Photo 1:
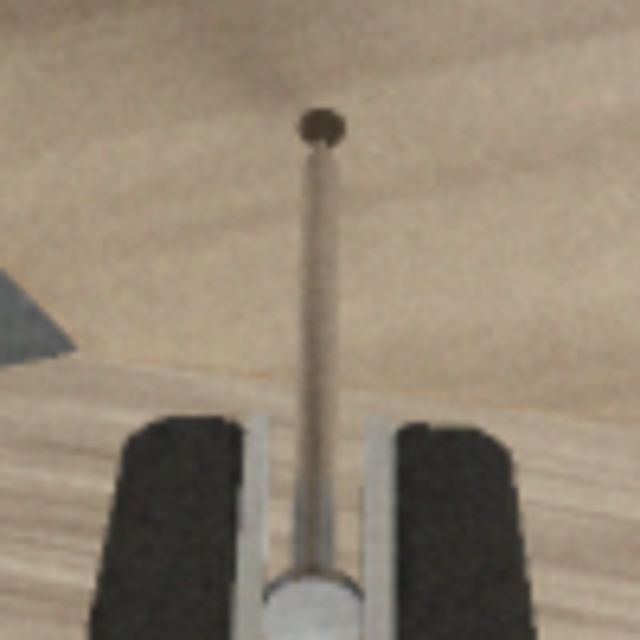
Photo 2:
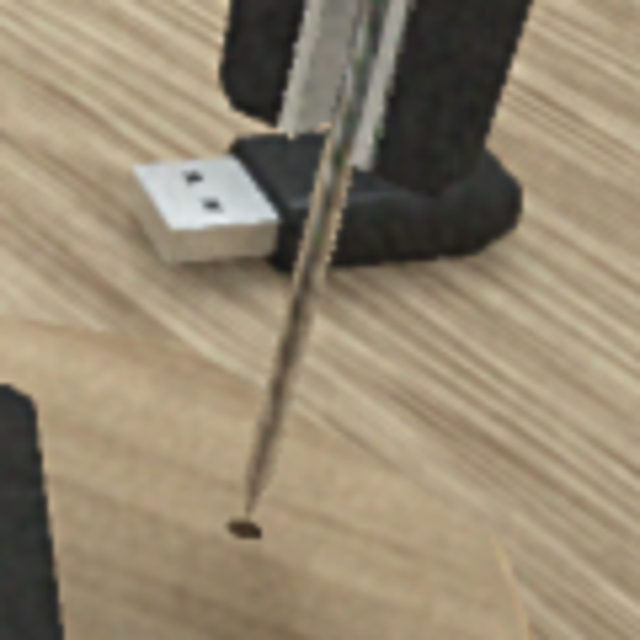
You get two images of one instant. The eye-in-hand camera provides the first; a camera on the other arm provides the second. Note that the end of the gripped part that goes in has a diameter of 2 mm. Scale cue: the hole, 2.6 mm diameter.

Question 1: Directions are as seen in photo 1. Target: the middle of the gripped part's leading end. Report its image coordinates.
(321, 138)
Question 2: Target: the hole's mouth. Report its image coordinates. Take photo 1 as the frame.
(322, 128)
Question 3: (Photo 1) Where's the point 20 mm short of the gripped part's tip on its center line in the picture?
(317, 361)
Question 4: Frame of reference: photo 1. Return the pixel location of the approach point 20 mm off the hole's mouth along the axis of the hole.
(316, 345)
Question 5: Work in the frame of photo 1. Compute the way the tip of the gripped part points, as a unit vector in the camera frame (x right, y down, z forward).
[0.01, -0.66, 0.75]
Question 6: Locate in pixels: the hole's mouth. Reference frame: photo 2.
(244, 529)
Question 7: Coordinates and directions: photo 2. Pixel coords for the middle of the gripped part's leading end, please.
(247, 513)
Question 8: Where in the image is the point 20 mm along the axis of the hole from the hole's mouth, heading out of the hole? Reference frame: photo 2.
(312, 270)
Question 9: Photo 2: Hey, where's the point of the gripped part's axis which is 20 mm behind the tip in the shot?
(315, 250)
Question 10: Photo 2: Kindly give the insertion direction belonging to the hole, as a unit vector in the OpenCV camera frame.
[-0.14, 0.82, 0.55]
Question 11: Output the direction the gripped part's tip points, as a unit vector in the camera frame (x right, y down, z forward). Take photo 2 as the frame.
[-0.14, 0.83, 0.54]
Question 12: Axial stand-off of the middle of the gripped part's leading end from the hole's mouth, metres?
0.0014 m
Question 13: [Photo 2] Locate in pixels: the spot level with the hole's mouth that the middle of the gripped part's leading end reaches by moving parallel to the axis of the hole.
(243, 530)
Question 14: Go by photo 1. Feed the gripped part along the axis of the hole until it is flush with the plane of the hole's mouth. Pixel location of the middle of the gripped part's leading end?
(321, 125)
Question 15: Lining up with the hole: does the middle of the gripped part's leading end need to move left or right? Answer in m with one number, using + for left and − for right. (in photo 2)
-0.0001
